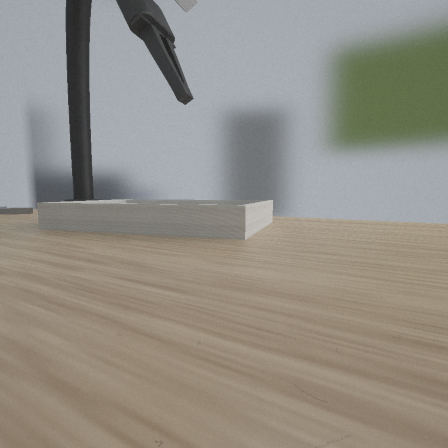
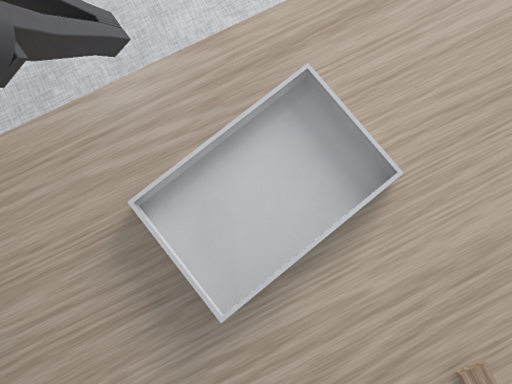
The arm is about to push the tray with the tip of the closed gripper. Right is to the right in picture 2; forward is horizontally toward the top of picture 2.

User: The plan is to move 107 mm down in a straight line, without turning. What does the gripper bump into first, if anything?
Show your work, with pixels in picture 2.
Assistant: Path of the gripper's tip: [112, 34] to [145, 92]
Height above the table: 179 mm to 72 mm
Nothing is in the way.
Answer: Nothing
